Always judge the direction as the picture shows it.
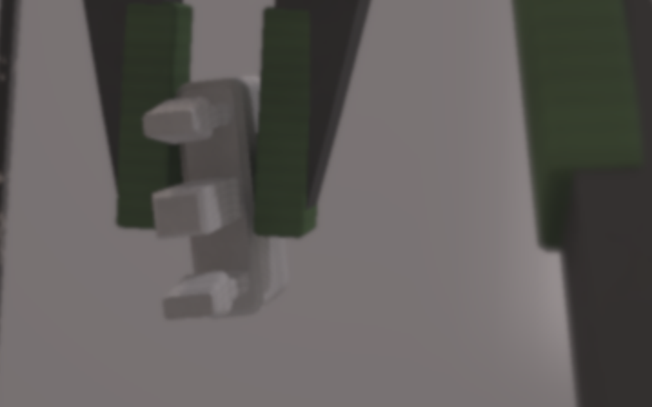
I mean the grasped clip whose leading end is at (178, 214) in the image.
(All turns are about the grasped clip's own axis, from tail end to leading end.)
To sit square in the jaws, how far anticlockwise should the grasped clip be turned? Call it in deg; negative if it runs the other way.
-9
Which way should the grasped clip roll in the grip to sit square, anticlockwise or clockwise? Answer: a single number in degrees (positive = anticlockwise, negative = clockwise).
-9
